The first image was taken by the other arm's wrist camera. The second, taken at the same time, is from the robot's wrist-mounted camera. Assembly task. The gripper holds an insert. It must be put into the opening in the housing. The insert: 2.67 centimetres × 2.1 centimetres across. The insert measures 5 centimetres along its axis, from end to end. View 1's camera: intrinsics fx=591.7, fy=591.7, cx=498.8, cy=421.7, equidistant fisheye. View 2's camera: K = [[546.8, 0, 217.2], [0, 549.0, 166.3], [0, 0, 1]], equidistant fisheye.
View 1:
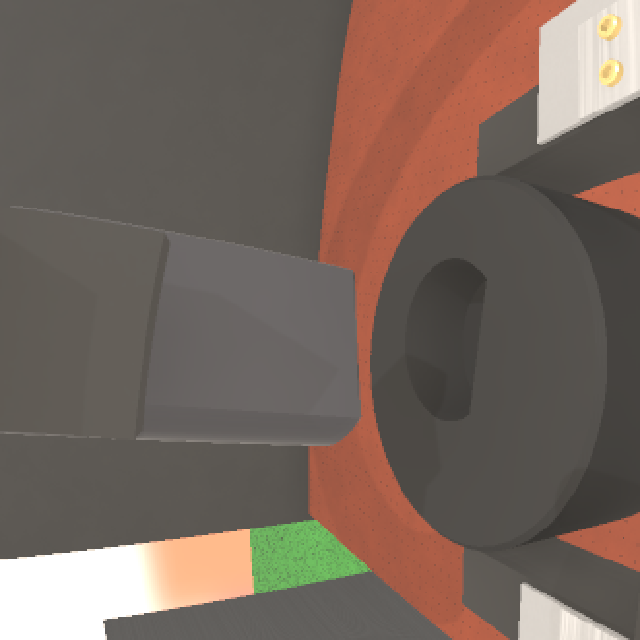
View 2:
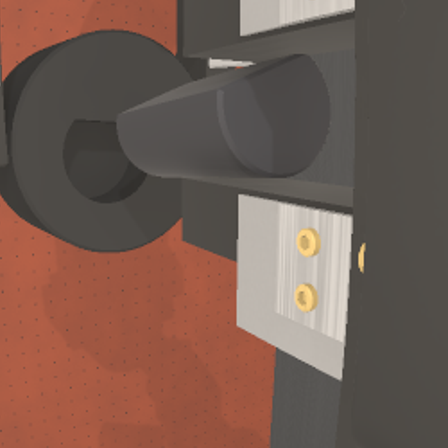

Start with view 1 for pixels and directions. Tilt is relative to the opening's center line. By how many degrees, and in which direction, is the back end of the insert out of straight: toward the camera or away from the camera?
5°, toward the camera

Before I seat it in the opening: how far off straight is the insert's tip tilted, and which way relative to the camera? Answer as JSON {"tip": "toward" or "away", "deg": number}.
{"tip": "away", "deg": 5}

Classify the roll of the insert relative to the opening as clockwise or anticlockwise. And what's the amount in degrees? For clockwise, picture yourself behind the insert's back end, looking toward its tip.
26 degrees anticlockwise

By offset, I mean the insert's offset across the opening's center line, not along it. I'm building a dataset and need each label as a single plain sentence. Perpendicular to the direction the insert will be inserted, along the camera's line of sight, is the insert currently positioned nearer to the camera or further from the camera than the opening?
It is positioned nearer to the camera.

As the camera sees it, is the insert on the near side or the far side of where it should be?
the near side

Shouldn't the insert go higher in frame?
Yes

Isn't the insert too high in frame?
No

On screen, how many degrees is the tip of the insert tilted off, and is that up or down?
6°, down
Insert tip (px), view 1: (333, 356)
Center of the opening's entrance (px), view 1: (447, 339)
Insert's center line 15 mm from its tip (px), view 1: (240, 345)
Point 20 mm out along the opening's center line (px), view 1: (349, 336)
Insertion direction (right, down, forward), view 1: [0.77, -0.05, 0.64]
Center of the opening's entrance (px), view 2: (109, 153)
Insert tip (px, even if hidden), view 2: (163, 125)
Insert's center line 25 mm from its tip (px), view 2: (211, 117)
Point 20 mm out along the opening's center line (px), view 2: (142, 156)
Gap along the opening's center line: 26 mm
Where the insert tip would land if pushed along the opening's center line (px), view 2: (116, 125)
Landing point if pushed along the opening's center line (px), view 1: (473, 358)

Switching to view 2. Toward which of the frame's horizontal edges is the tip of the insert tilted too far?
Toward the bottom edge

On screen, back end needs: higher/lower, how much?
Lower, 4°
